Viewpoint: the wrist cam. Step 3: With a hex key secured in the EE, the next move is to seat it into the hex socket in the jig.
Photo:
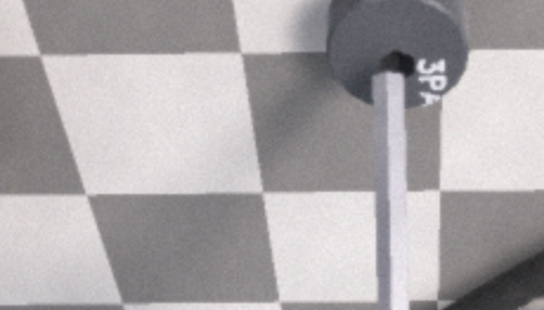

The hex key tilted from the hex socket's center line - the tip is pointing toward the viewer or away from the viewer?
toward
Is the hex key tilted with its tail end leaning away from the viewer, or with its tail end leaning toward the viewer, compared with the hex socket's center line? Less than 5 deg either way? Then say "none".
away
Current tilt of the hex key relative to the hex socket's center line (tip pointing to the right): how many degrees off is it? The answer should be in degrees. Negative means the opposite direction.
-1
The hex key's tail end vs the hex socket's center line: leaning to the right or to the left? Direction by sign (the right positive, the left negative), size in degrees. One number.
1
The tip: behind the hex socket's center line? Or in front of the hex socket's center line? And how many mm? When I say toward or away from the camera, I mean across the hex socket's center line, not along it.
0 mm
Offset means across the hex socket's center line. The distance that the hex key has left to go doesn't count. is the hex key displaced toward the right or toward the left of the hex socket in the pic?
toward the left
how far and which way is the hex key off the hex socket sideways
1 mm left
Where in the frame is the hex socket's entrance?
[397, 66]
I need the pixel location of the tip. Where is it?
[388, 75]
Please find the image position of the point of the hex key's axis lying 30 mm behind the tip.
[393, 308]
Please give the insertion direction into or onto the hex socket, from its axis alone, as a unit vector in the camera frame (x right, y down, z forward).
[0.00, -0.80, 0.59]
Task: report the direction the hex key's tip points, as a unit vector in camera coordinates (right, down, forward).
[-0.02, -0.99, 0.12]
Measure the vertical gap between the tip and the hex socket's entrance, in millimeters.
2 mm
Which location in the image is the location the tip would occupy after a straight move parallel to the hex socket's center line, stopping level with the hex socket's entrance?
[388, 67]
